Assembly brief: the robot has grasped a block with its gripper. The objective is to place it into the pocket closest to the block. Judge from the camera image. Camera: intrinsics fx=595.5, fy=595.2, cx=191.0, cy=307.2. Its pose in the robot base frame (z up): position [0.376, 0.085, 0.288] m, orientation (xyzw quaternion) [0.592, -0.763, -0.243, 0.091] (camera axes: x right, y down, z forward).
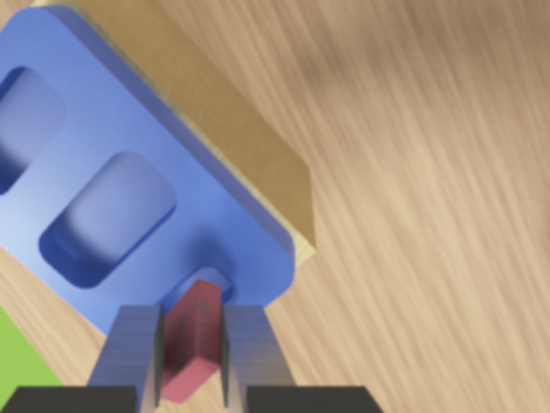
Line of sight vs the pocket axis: 30°
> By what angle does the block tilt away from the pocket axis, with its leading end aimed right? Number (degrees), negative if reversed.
-12
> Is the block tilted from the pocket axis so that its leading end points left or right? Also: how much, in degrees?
12° left
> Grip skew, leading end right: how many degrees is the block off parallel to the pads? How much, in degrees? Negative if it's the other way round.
1
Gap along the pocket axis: 12 mm
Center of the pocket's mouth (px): (191, 305)
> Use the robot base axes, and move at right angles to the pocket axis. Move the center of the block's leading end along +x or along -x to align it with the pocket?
-x
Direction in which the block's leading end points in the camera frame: [0.02, -0.75, 0.66]
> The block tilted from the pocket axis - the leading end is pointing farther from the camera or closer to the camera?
Closer
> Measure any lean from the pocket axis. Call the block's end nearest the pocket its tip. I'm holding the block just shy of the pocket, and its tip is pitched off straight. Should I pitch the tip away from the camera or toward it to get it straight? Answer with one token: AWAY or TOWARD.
AWAY
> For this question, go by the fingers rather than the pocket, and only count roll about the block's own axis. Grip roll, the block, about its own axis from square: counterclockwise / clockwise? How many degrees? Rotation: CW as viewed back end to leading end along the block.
30° clockwise
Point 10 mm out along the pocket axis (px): (187, 321)
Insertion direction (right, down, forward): [0.15, -0.48, 0.86]
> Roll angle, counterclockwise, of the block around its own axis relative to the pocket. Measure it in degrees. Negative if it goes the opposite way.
13
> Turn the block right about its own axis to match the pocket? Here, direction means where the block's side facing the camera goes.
Yes
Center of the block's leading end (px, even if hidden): (190, 303)
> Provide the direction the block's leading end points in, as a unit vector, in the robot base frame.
[0.36, 0.02, -0.93]
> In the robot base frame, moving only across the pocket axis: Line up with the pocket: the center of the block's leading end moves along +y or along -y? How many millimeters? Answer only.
4 mm +y
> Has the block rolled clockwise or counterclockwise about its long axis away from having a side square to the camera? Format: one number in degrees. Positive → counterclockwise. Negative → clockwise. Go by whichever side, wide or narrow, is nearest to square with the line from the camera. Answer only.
-28
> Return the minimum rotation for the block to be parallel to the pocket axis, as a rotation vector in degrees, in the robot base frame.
[-1, 21, 0]
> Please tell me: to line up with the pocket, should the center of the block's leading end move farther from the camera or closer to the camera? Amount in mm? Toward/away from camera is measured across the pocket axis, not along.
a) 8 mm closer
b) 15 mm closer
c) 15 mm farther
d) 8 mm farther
d
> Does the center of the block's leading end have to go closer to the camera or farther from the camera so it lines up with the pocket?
Farther
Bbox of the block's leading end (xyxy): [163, 277, 220, 327]
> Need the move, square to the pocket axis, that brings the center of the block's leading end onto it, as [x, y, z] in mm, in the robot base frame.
[-6.7, 3.5, 0.0]
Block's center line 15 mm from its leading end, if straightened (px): (182, 329)
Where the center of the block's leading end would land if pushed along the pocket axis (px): (196, 285)
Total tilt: 21°
